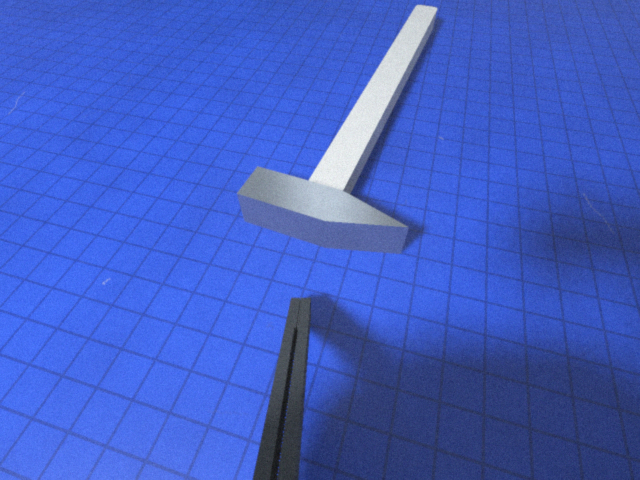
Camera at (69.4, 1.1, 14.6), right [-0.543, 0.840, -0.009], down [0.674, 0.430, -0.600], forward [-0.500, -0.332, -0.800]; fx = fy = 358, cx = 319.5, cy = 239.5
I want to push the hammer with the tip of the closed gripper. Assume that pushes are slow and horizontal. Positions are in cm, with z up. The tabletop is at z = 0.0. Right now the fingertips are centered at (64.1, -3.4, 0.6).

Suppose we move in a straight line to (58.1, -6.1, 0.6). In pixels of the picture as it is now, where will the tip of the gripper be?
(324, 197)

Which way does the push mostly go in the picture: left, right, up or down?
up

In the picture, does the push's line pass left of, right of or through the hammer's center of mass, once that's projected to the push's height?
Through it

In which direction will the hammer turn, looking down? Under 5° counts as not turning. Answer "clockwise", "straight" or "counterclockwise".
straight
